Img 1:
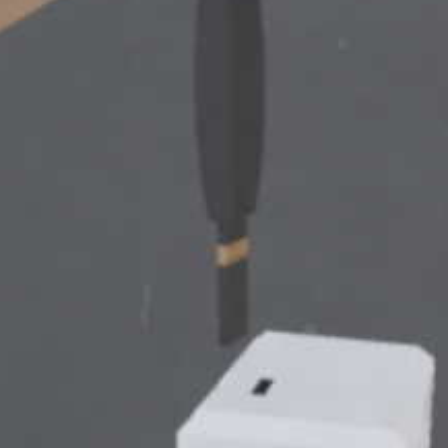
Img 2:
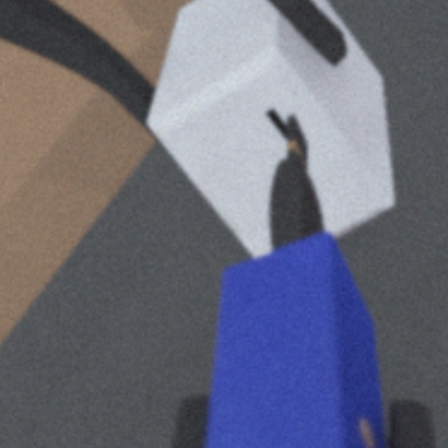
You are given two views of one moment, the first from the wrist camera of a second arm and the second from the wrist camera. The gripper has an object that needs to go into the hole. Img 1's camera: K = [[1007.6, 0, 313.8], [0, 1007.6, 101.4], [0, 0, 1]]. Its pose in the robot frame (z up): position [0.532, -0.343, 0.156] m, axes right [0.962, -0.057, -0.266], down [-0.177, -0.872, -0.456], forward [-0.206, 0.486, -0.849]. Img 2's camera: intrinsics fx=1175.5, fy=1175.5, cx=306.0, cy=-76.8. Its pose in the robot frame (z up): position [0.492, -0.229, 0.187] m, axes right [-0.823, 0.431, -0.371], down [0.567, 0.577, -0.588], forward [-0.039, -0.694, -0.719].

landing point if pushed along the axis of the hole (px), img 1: (231, 383)
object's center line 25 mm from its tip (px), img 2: (298, 236)
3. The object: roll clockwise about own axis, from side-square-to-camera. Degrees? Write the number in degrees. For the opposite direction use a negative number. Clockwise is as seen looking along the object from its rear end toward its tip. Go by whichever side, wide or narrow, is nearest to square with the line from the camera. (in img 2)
-22
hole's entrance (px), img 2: (279, 123)
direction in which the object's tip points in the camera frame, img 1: [0.01, 1.00, 0.08]
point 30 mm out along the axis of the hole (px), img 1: (277, 64)
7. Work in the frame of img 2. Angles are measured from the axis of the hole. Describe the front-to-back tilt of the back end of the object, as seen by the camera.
Leaning toward the camera
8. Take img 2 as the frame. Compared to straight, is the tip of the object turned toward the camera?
No
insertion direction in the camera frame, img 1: [-0.05, 1.00, 0.06]
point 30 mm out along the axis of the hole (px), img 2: (268, 265)
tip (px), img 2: (297, 128)
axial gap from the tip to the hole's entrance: 4.2 mm
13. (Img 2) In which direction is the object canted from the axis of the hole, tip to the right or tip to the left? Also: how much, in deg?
1° left
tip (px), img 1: (233, 339)
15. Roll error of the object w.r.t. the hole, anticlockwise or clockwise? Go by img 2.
clockwise
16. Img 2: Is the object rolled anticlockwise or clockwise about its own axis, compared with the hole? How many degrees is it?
12° clockwise
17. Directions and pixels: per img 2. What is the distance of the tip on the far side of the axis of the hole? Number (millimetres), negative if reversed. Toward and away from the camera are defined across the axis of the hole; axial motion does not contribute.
-1.8
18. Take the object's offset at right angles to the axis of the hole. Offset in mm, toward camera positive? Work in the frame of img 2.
1.8 mm
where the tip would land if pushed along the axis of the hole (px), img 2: (298, 112)
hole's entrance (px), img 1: (262, 386)
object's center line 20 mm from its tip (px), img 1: (231, 126)
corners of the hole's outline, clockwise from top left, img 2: (265, 113), (273, 108), (292, 134), (284, 138)
